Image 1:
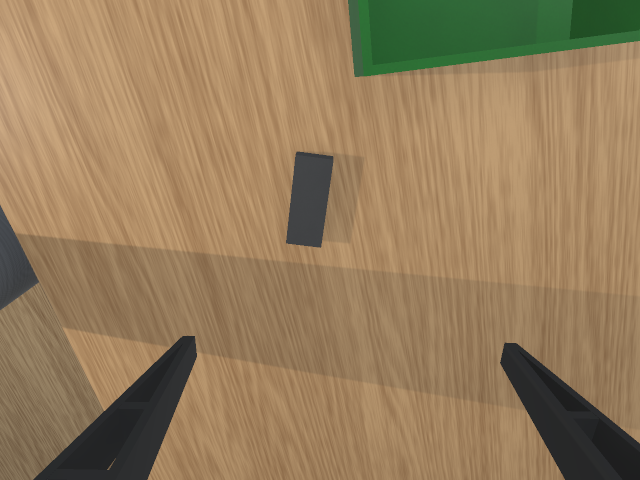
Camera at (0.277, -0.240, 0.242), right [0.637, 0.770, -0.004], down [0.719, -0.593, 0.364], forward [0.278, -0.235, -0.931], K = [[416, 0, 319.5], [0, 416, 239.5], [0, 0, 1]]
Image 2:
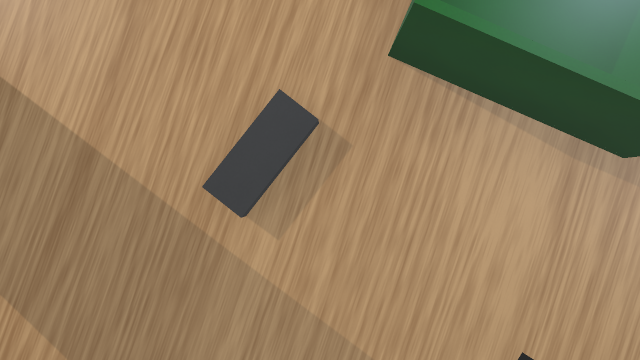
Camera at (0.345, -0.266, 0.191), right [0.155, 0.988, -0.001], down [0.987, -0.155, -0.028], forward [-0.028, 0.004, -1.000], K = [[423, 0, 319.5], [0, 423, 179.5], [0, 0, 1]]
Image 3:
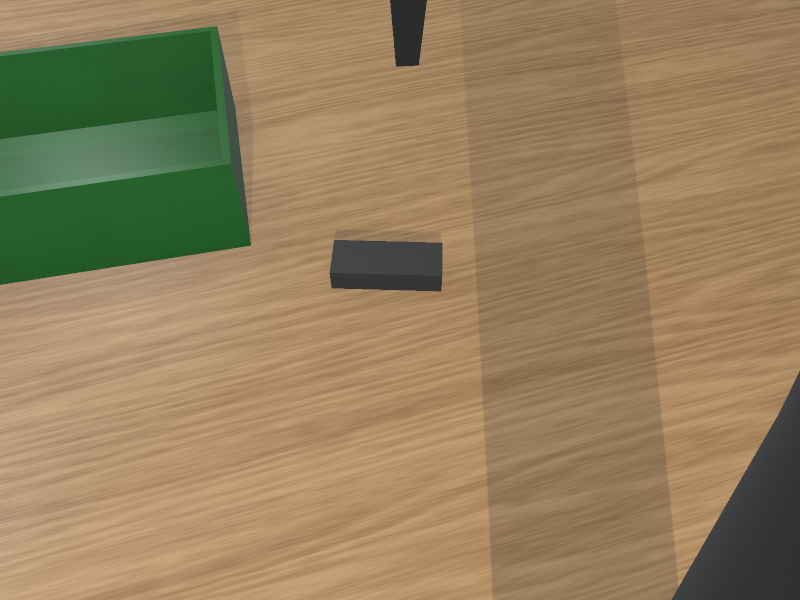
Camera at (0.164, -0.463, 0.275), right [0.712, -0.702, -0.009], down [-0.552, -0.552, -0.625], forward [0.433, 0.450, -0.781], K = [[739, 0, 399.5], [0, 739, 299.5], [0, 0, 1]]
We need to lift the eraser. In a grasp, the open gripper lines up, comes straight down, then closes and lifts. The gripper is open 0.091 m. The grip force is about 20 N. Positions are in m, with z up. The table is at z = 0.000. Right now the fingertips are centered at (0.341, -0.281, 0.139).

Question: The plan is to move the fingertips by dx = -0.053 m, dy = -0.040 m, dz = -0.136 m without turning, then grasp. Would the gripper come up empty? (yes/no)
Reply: yes

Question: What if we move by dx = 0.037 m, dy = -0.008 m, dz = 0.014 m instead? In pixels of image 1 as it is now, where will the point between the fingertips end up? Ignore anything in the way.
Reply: (406, 474)

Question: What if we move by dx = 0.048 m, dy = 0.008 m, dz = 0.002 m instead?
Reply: (461, 436)
